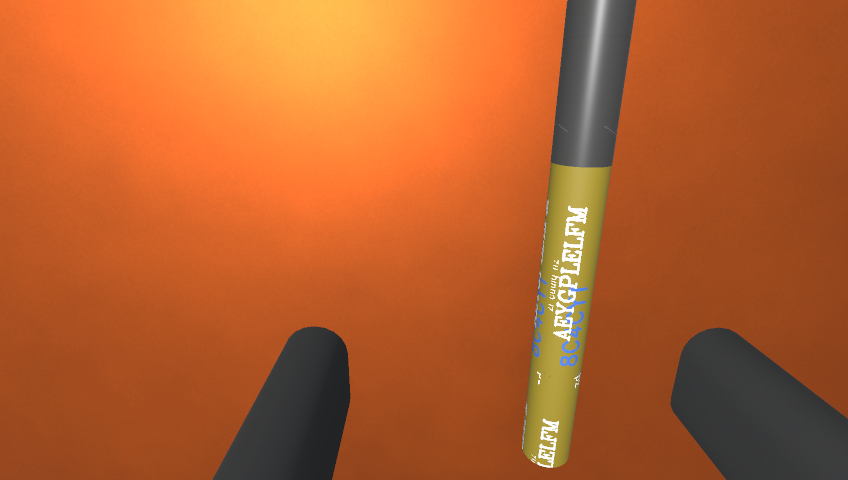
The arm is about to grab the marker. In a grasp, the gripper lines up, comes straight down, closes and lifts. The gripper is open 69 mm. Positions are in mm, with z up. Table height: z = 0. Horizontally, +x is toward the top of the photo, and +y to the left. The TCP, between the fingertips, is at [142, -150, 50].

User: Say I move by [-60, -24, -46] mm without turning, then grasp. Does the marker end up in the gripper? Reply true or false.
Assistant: true
